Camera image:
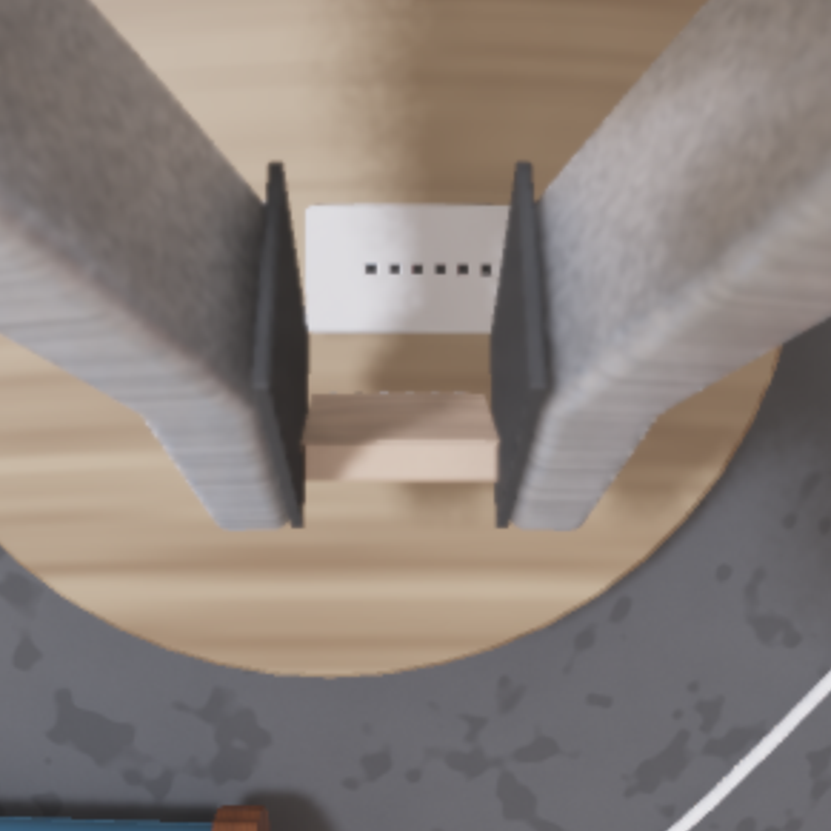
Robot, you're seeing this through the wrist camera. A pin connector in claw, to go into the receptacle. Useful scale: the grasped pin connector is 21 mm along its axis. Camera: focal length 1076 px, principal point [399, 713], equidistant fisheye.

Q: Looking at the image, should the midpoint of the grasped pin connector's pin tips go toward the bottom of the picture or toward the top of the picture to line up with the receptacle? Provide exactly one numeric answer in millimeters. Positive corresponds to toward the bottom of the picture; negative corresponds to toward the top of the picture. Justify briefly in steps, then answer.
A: Leading end at [396, 394], receptacle at [429, 269]
Gap along the axis ≈ 14.2 mm
Pushed straight in, it lands at [397, 369]
Its miss has a component of 101.0 px toward the bottom of the picture
Scale that way ≈ 8.7 px/mm
Offset = 101.0 / 8.7 = 11.6 mm
Answer: -11.6
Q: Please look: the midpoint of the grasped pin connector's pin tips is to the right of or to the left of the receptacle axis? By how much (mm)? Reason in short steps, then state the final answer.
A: Leading end at [396, 394], receptacle at [429, 269]
Gap along the axis ≈ 14.2 mm
Pushed straight in, it lands at [397, 369]
Its miss has a component of 31.6 px to the left
Scale that way ≈ 8.97 px/mm
Offset = 31.6 / 8.97 = 3.5 mm
Answer: left, 3.5 mm
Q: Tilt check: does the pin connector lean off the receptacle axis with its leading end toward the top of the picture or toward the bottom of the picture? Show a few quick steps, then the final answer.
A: Leading end at [396, 394]
20 mm back along its center line: [400, 456]
If it were straight, that would be at [396, 441]
The difference has a component of 14.9 px toward the bottom of the picture
At about 11.54 px/mm, that's 14.9 / 11.54 = 1.3 mm
Its back end leans asin(1.3 / 20) = 4° that way, so its leading end points toward the top of the picture
Answer: up
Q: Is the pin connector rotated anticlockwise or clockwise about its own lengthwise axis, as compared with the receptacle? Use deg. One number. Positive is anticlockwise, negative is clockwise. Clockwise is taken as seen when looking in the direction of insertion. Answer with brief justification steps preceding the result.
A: Across its leading end, its midline runs from [329, 395] to [463, 394]
Matched to the receptacle, that would run from [329, 395] to [463, 394]
So it's rolled about 0°
Answer: 0
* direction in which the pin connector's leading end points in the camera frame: [-0.02, -0.53, 0.85]
